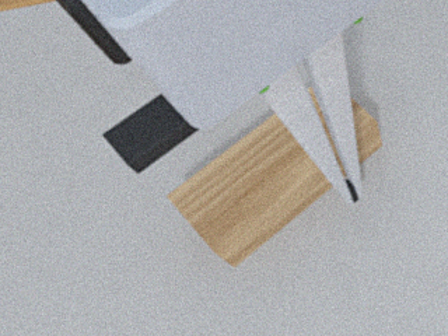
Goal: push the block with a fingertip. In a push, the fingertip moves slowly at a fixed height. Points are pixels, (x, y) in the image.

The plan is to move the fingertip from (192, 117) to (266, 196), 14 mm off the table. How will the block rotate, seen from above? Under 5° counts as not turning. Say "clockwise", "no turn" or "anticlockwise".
anticlockwise
